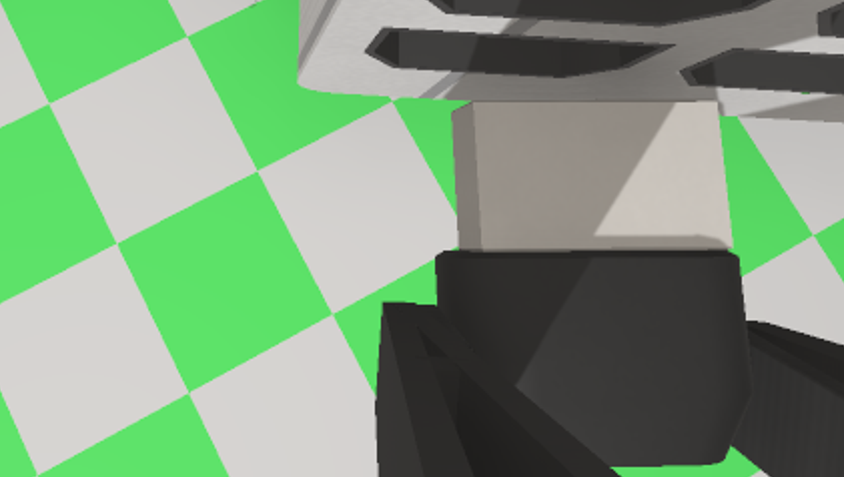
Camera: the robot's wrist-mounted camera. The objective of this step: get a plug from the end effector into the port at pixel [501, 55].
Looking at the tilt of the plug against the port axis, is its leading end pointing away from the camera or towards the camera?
towards
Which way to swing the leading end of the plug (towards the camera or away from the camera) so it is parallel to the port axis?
away
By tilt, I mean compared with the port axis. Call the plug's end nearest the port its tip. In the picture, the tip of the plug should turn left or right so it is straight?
right
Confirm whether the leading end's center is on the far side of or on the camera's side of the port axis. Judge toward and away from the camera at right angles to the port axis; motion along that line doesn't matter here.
far side
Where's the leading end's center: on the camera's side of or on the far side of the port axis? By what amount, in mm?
far side, 9 mm
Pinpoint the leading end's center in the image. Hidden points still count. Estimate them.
[568, 108]
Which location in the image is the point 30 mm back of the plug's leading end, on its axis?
[593, 418]
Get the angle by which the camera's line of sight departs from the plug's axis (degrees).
82 degrees
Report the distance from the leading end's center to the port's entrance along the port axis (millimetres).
4 mm
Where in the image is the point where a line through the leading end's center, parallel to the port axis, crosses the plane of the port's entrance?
[567, 74]
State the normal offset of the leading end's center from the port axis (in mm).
11 mm
